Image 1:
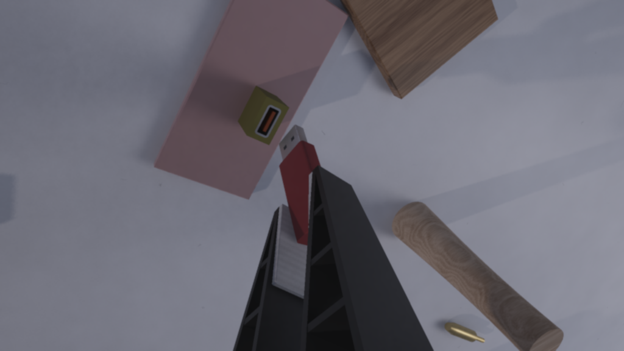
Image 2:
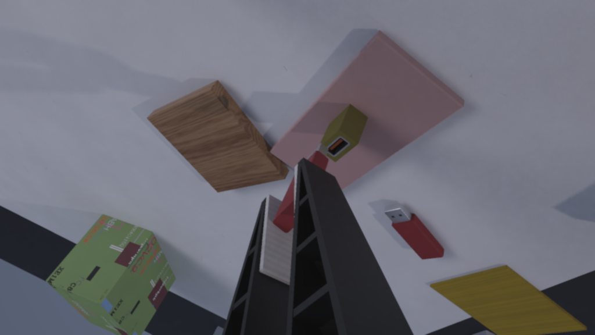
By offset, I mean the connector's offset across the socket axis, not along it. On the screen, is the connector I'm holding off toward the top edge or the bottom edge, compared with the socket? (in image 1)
bottom
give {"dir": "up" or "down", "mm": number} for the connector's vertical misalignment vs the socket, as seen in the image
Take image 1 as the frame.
{"dir": "down", "mm": 3.4}
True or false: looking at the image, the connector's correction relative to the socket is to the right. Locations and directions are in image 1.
False
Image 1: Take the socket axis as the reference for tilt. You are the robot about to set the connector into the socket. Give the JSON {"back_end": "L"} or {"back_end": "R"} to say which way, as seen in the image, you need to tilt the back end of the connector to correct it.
{"back_end": "R"}
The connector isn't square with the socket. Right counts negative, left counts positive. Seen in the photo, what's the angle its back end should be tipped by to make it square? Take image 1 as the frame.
-7°
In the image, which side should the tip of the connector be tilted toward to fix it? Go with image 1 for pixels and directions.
Left
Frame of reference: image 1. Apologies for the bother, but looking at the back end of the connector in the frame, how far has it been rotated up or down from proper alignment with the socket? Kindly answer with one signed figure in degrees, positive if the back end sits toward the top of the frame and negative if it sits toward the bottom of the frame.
-20°
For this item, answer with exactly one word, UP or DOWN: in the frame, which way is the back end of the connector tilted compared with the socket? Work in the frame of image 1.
DOWN
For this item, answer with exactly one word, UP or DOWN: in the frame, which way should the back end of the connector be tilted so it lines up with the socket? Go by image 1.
UP
